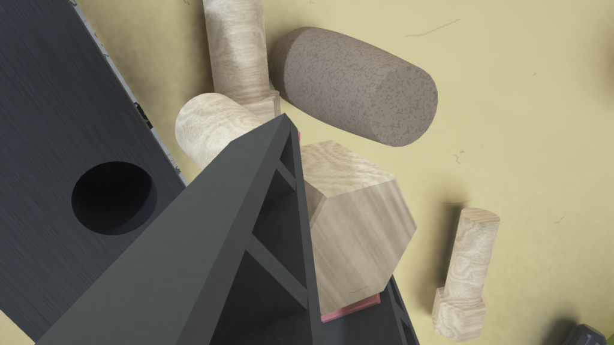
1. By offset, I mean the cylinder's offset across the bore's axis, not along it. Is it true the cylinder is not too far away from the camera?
Yes

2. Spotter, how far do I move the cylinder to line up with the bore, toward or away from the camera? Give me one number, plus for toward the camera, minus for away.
-7.8 mm

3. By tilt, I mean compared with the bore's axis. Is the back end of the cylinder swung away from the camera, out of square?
Yes

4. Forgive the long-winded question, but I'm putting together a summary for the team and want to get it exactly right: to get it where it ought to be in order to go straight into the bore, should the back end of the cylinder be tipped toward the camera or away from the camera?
Toward

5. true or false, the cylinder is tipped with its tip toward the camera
true

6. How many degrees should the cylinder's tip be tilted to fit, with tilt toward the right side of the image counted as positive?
5°

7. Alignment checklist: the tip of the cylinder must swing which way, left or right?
right

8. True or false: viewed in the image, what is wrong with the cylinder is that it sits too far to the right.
True

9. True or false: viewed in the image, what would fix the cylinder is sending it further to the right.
False
